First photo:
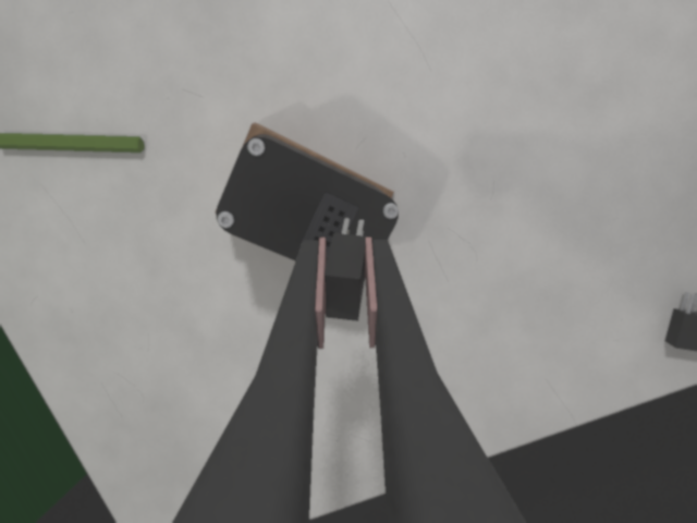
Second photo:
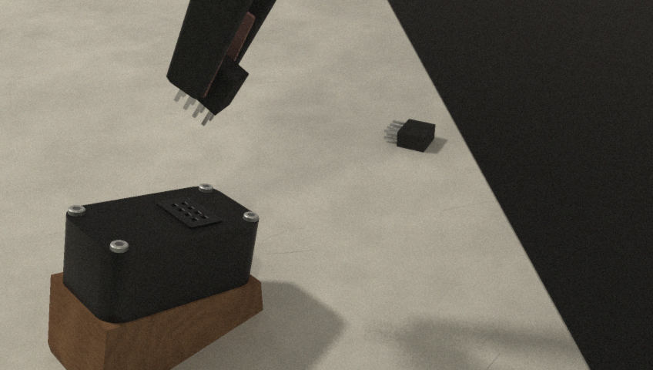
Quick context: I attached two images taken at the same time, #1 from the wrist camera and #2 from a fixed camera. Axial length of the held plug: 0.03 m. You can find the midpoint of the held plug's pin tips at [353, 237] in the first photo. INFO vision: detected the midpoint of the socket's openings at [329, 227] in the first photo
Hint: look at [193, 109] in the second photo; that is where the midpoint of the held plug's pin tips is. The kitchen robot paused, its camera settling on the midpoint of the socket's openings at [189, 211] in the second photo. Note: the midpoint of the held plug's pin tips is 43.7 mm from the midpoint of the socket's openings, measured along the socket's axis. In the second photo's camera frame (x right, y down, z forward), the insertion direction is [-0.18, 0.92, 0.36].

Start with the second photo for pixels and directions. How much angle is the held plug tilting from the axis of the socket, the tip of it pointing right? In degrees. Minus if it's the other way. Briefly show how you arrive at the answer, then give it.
Tip at [193, 109]
10 mm back along its center line: [202, 94]
If it were straight, that would be at [195, 87]
The difference has a component of 7.3 px right
At about 2.46 px/mm, that's 7.3 / 2.46 = 3.0 mm
Its tail end leans asin(3.0 / 10) = 17° that way, so its tip points left
Final answer: -17

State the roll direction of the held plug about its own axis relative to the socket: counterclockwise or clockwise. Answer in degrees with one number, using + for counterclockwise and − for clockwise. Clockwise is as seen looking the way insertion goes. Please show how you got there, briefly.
Across its tip, its midline runs from [178, 96] to [208, 123]
Matched to the socket, that would run from [184, 94] to [201, 125]
So it's rolled about 25° counterclockwise
Final answer: +25

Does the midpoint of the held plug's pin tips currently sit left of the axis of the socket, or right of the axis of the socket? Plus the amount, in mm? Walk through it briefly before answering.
Tip at [193, 109], socket at [189, 211]
Gap along the axis ≈ 43.7 mm
Pushed straight in, it lands at [182, 203]
Its miss has a component of 7.8 px left
Scale that way ≈ 2.31 px/mm
Offset = 7.8 / 2.31 = 3.4 mm
Final answer: left, 3.4 mm

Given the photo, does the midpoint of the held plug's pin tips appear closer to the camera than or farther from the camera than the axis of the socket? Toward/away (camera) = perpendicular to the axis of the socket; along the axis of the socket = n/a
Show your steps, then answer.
The second photo: tip at [193, 109], socket at [189, 211]
The first photo: tip at [353, 237], socket at [329, 227]
Let g be the gap along the axis, d the offset away from the second photo's camera, and s the offset to the right in the second photo
s ≈ -3.4 mm
In the second photo it looks 42.6 mm out along the axis: 0.91 g + 0.42 d = 42.6
In the first photo it looks 6.7 mm across the axis (right is positive): 1.0 d + 0.07 s = 6.7
Solving: g = 43.6 mm, d = 6.9 mm
Final answer: farther

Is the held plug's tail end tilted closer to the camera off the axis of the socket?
yes

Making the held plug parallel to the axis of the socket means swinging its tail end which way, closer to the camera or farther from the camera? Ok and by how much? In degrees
farther, 27 degrees

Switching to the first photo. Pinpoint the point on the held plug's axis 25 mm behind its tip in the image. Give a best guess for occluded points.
[344, 287]

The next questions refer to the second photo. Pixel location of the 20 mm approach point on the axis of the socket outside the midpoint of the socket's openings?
[194, 168]

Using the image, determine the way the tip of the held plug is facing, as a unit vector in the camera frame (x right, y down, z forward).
[-0.51, 0.58, 0.64]

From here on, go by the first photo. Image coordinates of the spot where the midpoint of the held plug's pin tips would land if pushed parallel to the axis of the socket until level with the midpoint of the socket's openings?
[339, 213]
